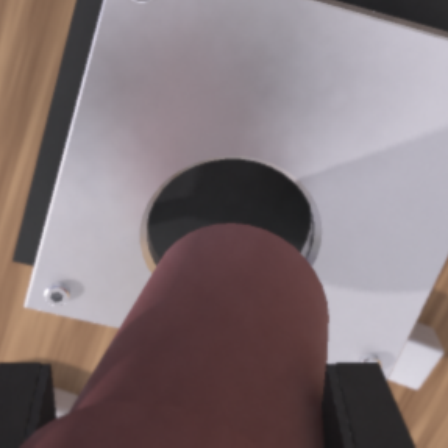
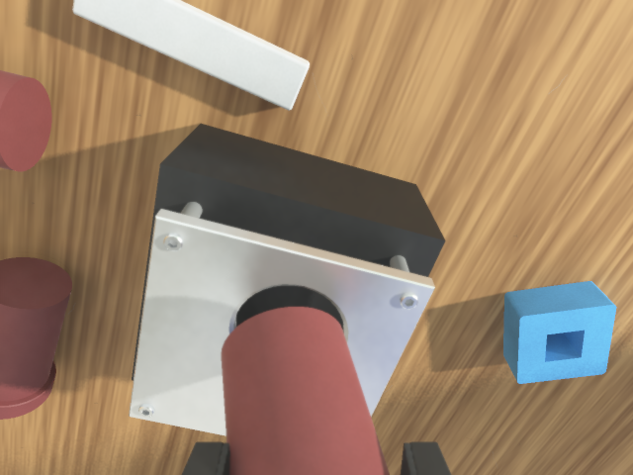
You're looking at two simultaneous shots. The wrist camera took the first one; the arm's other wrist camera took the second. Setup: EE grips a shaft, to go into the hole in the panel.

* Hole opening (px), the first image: (230, 236)
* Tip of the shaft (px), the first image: (236, 311)
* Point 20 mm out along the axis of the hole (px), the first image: (239, 312)
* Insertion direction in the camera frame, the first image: [-0.01, -0.33, 0.94]
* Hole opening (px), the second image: (288, 334)
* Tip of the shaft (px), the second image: (283, 348)
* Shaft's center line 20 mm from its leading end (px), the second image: (298, 423)
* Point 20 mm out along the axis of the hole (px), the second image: (283, 387)
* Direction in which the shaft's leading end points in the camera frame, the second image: [-0.21, -0.63, 0.75]
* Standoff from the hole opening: 12.8 mm
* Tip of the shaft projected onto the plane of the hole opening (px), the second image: (287, 317)
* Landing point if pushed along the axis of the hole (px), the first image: (231, 263)

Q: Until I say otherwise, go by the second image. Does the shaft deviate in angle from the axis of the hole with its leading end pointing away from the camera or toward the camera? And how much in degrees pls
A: 11° toward

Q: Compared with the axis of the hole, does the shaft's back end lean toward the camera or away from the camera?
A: Away

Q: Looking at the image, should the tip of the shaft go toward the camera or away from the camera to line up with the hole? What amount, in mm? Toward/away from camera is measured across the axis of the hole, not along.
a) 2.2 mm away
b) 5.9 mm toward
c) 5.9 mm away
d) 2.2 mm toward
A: c

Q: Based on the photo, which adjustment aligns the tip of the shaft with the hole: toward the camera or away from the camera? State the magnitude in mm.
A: 5.9 mm away

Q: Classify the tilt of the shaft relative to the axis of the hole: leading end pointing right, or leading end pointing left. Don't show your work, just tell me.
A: Left

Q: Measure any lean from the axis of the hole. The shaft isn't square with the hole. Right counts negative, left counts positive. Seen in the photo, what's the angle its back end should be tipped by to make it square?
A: 14°
